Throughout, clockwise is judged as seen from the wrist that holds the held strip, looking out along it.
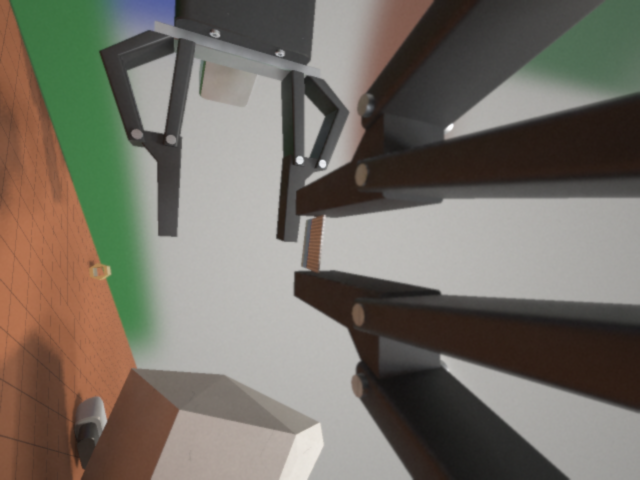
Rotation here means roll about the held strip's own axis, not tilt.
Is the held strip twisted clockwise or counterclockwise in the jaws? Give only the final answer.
Clockwise
